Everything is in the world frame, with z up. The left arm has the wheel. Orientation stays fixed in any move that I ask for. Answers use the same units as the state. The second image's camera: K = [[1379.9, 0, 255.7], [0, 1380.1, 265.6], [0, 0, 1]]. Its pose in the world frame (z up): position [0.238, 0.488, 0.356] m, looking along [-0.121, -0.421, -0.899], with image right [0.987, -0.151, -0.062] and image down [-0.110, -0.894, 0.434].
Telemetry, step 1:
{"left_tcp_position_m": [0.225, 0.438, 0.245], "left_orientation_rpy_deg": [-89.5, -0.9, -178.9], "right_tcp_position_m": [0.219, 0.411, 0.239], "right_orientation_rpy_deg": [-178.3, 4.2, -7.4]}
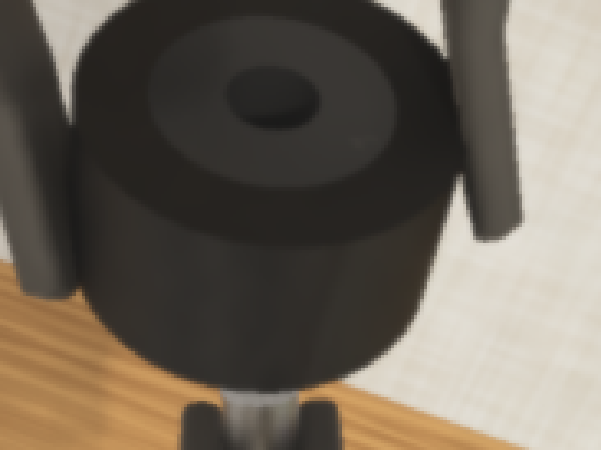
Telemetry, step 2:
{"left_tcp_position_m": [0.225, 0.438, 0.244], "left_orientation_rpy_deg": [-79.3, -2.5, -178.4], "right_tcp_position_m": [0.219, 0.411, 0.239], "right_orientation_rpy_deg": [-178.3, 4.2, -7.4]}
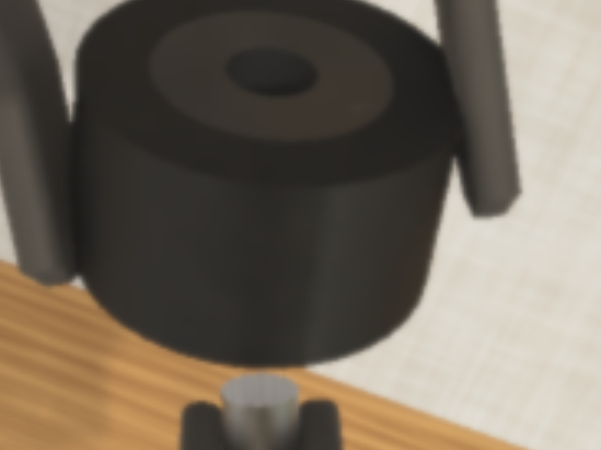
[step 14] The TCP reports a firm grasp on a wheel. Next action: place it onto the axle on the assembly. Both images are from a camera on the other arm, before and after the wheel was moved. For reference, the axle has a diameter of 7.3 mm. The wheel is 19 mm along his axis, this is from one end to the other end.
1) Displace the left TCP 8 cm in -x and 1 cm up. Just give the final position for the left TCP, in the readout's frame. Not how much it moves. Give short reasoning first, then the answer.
Now at [0.225, 0.438, 0.244]
Move by [-0.080, 0.000, 0.010]
x: 0.225 - 0.080 = 0.145
y: 0.438 + 0.000 = 0.438
z: 0.244 + 0.010 = 0.254
Final answer: [0.145, 0.438, 0.254]
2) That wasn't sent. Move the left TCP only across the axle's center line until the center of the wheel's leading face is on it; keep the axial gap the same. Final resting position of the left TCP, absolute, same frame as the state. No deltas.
[0.226, 0.438, 0.246]
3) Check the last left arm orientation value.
[-79.3, -2.5, -178.4]
